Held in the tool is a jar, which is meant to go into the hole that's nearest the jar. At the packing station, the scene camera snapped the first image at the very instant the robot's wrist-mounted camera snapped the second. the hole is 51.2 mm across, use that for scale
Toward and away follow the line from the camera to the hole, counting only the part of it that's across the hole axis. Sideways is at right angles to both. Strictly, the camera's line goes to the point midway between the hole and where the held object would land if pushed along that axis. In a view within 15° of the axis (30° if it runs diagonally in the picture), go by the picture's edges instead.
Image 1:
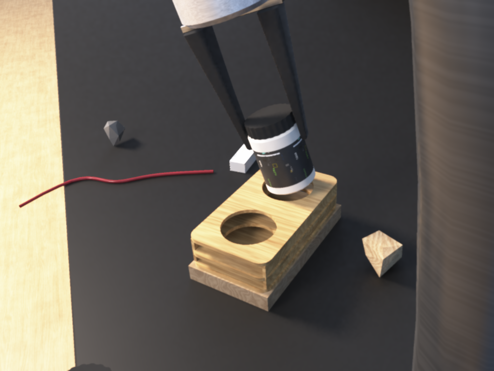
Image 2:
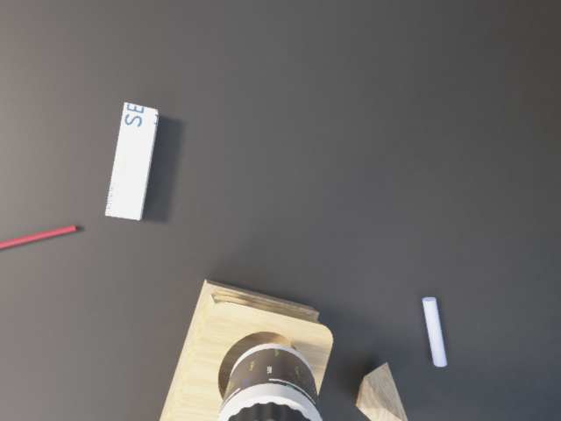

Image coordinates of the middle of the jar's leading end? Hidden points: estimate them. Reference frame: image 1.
(291, 181)
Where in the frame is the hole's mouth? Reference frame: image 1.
(287, 186)
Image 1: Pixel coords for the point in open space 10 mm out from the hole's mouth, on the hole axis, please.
(287, 177)
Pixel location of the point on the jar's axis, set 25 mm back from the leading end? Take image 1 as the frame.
(283, 159)
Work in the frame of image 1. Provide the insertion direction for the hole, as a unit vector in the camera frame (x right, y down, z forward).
[0.06, 0.83, 0.55]
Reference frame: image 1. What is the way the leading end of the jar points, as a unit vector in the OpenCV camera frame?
[0.33, 0.82, 0.47]
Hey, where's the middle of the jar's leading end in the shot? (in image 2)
(272, 384)
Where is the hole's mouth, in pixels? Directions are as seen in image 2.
(261, 374)
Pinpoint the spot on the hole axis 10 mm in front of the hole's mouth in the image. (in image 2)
(265, 382)
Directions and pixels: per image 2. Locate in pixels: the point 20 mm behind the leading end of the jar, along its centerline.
(271, 403)
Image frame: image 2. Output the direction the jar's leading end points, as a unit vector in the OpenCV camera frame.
[0.00, 0.00, 1.00]
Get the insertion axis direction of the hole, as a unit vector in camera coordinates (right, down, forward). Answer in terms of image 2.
[-0.28, 0.01, 0.96]
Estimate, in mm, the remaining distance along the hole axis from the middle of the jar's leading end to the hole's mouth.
8.1 mm
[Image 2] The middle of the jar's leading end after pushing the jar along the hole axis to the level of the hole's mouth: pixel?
(268, 378)
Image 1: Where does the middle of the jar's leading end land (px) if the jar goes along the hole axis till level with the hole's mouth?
(291, 188)
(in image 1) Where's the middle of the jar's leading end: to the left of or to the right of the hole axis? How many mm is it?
4.1 mm right
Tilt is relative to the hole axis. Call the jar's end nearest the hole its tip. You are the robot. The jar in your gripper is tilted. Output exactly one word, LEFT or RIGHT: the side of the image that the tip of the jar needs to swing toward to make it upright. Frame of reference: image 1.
LEFT
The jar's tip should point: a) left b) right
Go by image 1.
a
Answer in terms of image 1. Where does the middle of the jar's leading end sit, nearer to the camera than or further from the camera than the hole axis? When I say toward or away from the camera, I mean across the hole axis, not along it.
Nearer
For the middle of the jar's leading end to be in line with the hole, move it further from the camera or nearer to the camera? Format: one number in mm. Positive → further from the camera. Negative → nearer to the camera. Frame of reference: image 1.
3.6
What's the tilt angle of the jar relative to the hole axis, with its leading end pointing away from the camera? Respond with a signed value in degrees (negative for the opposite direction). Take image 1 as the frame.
-3.0
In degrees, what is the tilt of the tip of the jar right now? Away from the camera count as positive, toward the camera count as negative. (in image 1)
-3.0°
